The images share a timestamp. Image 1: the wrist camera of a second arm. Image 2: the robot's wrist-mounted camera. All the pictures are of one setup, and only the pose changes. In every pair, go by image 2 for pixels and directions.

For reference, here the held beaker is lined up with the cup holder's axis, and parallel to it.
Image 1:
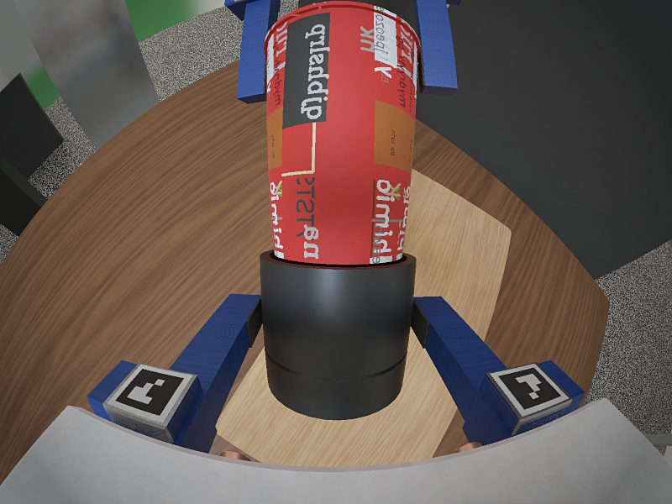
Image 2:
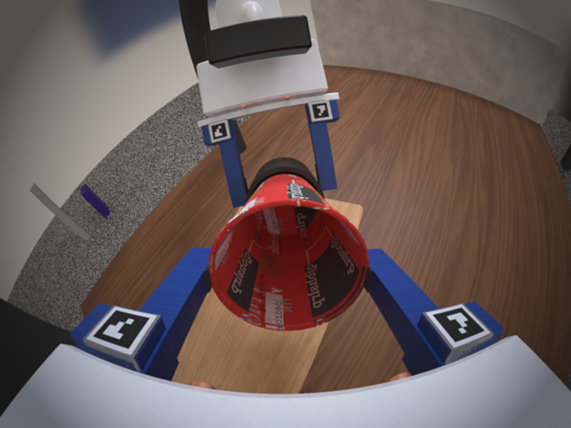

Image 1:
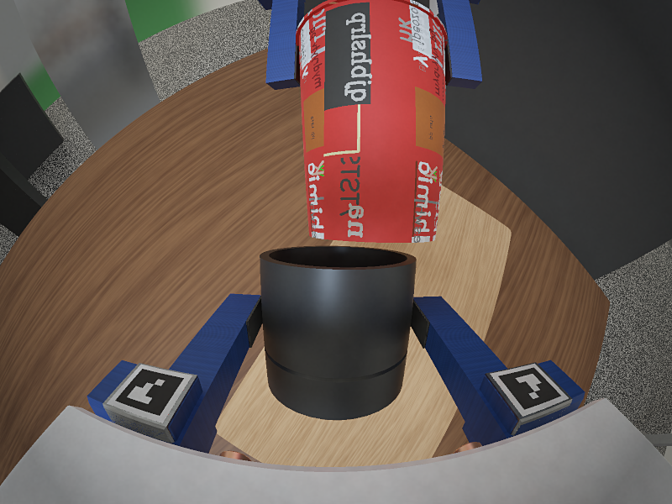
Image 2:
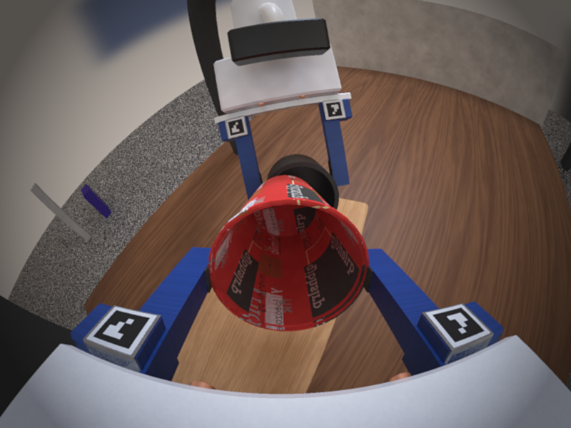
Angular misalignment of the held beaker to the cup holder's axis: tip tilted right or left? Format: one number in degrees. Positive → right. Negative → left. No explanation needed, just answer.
0

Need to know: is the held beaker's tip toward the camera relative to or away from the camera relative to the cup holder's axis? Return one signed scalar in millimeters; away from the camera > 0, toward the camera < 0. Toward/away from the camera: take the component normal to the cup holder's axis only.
1

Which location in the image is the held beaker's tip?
(284, 207)

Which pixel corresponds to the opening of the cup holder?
(301, 200)

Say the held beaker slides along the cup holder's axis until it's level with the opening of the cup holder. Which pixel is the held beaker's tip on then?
(284, 204)

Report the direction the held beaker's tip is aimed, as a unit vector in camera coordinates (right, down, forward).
[-0.02, -0.35, 0.93]

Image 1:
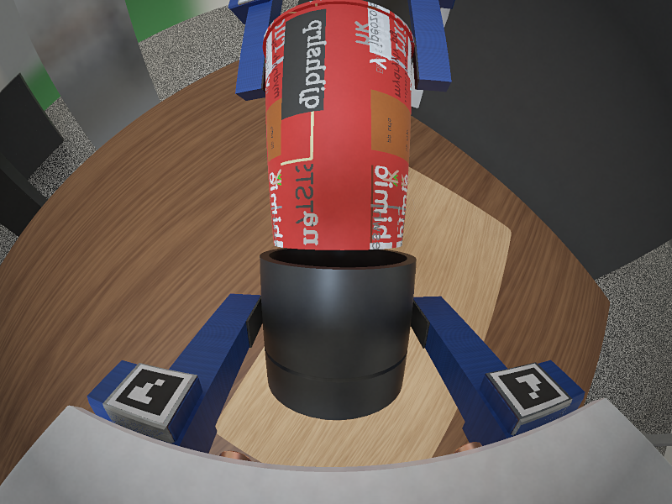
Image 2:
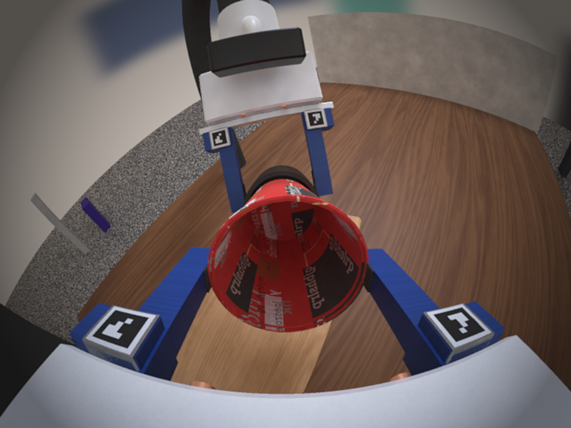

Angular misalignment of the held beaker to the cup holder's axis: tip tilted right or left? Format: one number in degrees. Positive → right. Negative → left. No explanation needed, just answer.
-1

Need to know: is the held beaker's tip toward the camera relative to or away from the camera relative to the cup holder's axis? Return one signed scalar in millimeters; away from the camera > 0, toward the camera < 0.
0

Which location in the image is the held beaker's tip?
(282, 211)

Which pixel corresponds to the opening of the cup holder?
(282, 209)

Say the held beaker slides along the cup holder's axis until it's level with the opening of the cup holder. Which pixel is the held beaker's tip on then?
(282, 210)

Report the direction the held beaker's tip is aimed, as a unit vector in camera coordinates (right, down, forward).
[-0.04, -0.31, 0.95]
